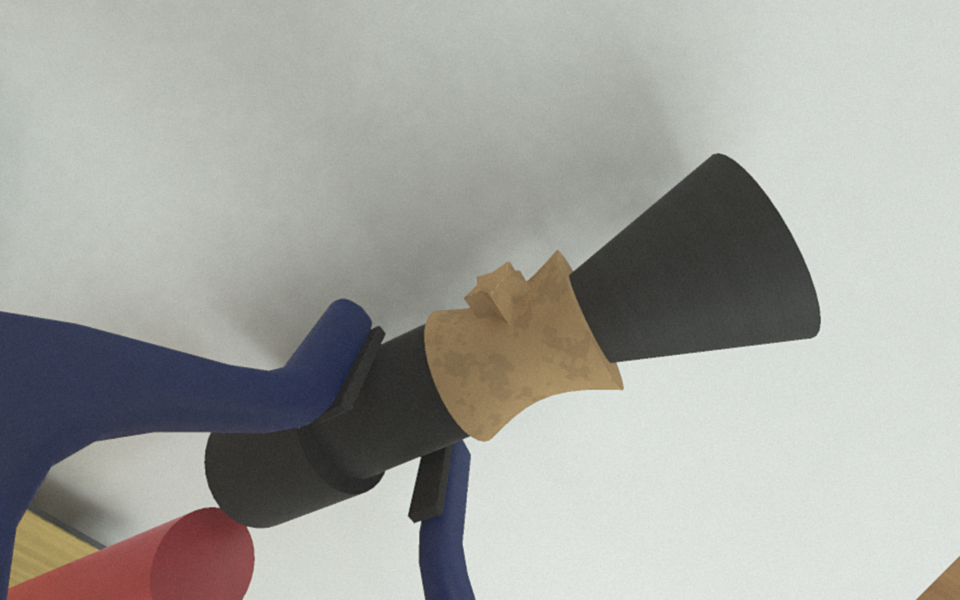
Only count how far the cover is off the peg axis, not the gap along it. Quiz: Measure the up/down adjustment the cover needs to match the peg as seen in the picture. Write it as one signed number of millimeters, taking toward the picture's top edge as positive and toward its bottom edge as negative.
-12 mm
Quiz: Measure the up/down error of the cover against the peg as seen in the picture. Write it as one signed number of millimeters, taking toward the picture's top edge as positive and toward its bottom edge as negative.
+12 mm
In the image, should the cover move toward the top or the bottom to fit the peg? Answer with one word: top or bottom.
bottom
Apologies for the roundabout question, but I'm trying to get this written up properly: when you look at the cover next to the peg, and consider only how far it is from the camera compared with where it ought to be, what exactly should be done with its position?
Move it closer to the camera
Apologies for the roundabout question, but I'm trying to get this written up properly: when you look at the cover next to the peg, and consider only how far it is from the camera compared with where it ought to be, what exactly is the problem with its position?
It's too far from the camera
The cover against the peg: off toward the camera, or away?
away
